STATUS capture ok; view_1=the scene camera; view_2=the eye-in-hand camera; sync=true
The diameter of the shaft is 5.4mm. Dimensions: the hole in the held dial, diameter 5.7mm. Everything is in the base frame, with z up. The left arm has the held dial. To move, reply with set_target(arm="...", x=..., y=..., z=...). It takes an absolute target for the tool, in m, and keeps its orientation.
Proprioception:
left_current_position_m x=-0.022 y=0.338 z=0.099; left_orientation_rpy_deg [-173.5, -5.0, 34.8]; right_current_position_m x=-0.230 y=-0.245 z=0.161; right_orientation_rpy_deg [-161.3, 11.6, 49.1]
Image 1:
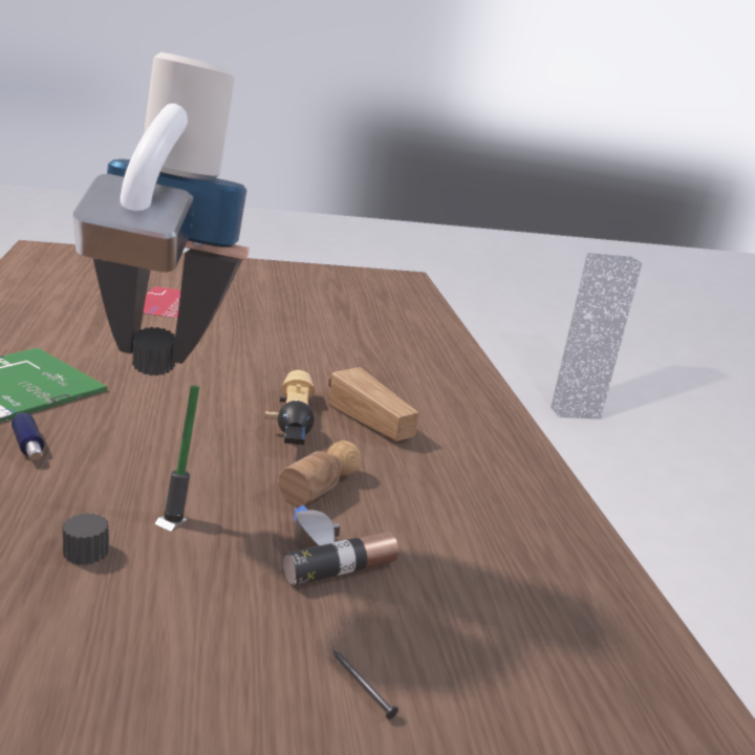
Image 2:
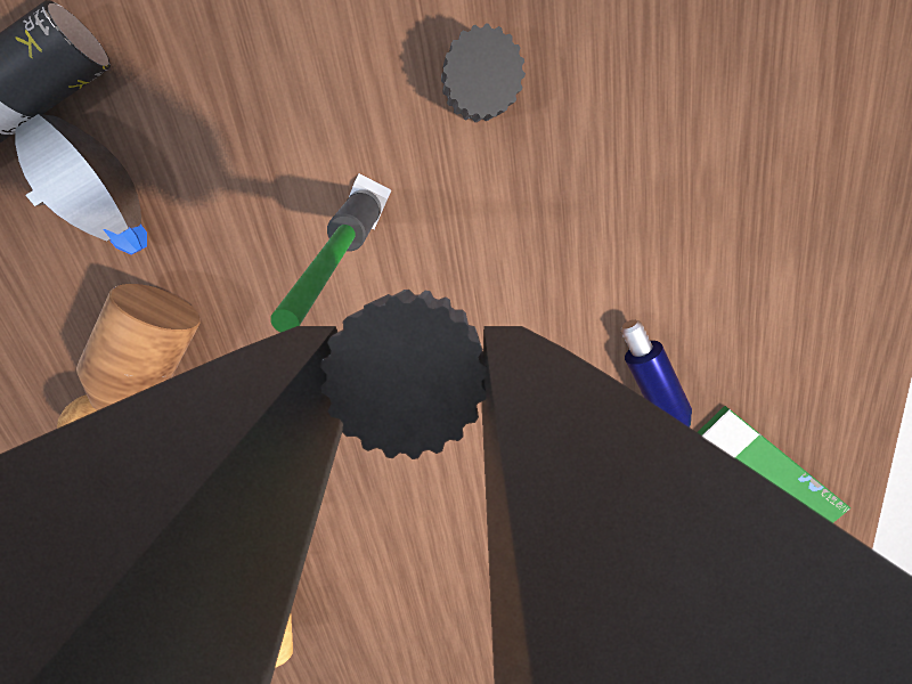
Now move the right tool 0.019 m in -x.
set_target(arm="right", x=-0.249, y=-0.245, z=0.161)

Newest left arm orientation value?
[-173.5, -5.0, 34.8]
